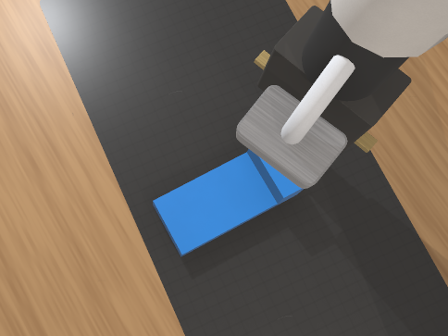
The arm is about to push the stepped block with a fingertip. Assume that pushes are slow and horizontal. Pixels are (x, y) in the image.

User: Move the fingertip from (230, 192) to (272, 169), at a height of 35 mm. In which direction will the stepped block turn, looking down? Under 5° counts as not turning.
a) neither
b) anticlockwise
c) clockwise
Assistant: a
